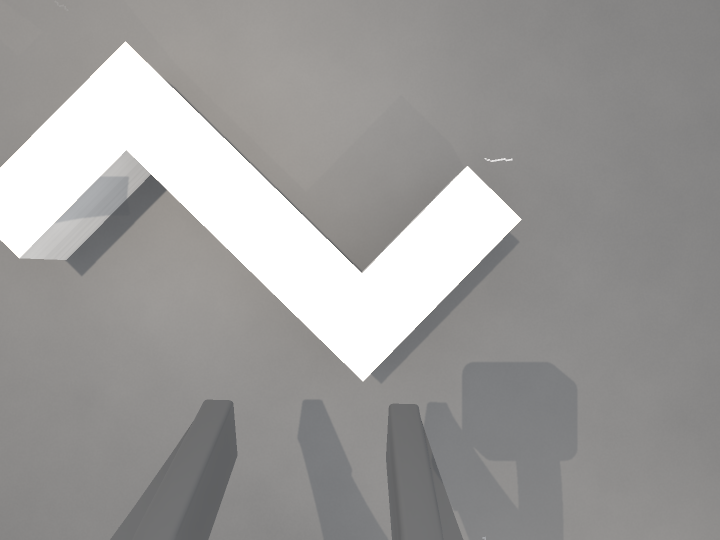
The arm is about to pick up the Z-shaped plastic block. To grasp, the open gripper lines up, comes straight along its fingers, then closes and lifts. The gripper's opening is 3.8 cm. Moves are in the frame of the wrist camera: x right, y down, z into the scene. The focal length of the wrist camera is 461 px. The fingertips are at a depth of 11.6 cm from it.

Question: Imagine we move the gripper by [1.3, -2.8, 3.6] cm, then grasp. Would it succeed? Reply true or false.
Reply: false

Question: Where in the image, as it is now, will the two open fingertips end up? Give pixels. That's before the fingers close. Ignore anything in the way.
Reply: [304, 307] and [419, 309]

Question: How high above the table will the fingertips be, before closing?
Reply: 2.2 cm
